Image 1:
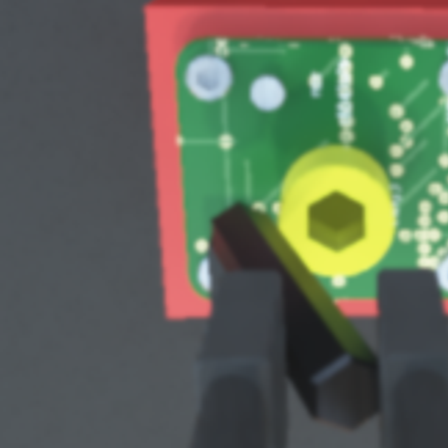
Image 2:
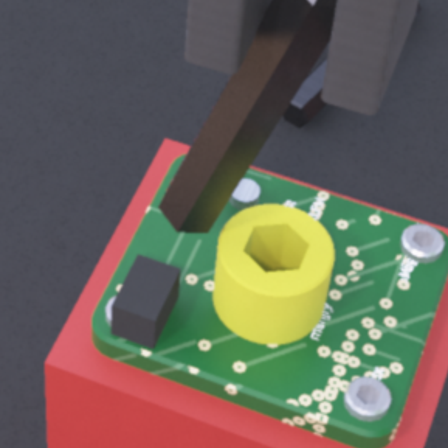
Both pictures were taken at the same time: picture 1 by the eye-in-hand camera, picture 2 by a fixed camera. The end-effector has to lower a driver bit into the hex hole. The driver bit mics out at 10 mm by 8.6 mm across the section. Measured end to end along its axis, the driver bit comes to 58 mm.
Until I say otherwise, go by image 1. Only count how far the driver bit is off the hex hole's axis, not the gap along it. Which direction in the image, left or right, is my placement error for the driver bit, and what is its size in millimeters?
Left, 14.3 mm
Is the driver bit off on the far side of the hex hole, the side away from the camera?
Yes
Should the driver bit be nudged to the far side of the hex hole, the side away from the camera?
No
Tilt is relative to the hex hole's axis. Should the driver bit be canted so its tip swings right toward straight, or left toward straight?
Right
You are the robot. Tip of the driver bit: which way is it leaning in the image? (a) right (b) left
b
